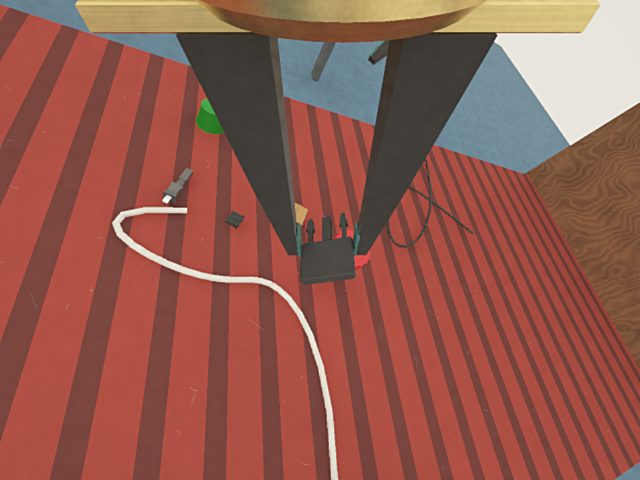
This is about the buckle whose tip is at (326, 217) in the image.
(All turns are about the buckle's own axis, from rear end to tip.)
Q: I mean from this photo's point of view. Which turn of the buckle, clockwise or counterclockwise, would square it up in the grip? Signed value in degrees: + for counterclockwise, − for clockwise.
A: -17
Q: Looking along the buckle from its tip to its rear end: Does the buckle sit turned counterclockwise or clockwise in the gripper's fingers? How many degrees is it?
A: 17° clockwise
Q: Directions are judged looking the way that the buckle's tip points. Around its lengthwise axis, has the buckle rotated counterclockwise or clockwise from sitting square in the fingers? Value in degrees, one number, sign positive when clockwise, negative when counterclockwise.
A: -17
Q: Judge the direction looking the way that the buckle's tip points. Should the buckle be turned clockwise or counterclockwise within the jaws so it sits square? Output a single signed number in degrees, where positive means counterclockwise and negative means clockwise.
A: -17
